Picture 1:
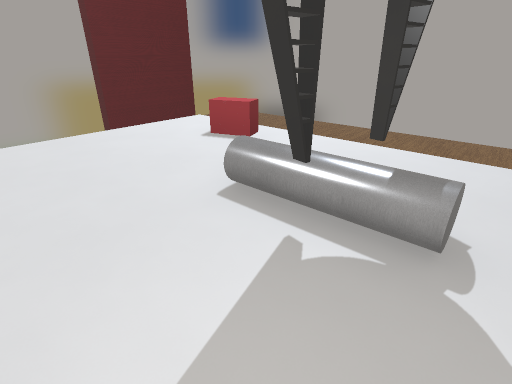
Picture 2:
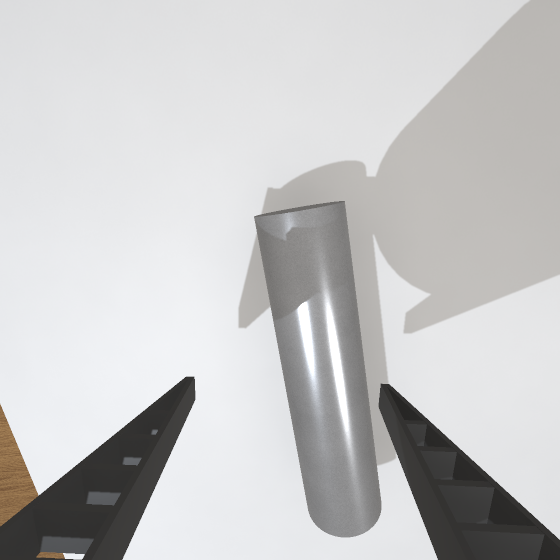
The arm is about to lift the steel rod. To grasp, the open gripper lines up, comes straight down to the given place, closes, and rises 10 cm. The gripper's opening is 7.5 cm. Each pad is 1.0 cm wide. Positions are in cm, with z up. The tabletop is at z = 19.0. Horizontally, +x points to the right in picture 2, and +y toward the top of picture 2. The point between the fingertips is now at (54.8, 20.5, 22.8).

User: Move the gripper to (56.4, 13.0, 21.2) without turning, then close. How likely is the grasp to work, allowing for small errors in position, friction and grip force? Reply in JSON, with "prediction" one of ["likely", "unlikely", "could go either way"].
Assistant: {"prediction": "unlikely"}
